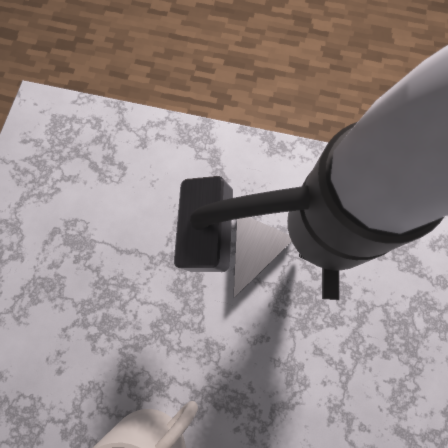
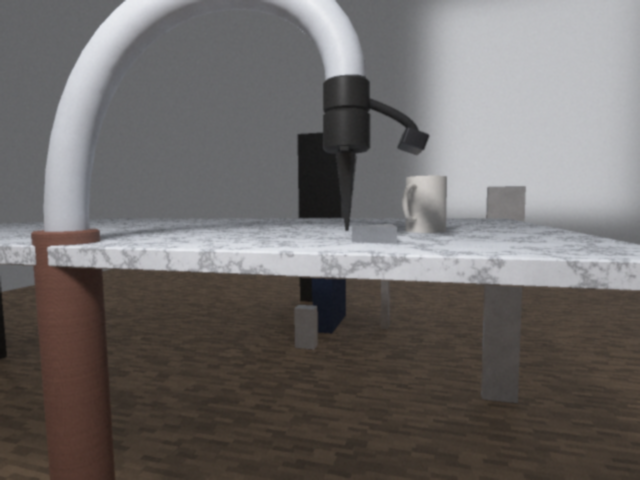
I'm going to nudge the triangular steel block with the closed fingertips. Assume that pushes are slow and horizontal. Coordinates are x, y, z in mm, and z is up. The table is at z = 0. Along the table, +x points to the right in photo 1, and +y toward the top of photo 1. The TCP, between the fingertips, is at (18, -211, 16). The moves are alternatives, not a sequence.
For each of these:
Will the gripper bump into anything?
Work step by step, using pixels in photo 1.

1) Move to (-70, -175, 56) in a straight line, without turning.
Path of the gripper's tip: (301, 252) to (219, 209)
Height above the table: 16 mm to 56 mm
After 13 mm, a finger hits the triangular steel block at (289, 242).
Answer: Yes.

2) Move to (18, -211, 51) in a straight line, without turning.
Path of the gripper's tip: (301, 252) to (308, 246)
Height above the table: 16 mm to 51 mm
Nothing is in the way.
Answer: No.

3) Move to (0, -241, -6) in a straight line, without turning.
Path of the gripper's tip: (301, 252) to (282, 283)
Height above the table: 16 mm to -6 mm
After 31 mm, a finger hits the table at (288, 276).
Answer: Yes.

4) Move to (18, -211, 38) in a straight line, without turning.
Path of the gripper's tip: (301, 252) to (305, 249)
Height above the table: 16 mm to 38 mm
Nothing is in the way.
Answer: No.

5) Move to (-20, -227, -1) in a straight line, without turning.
Path of the gripper's tip: (301, 252) to (265, 269)
Height above the table: 16 mm to -1 mm
After 23 mm, a finger hits the triangular steel block at (280, 251).
Answer: Yes.
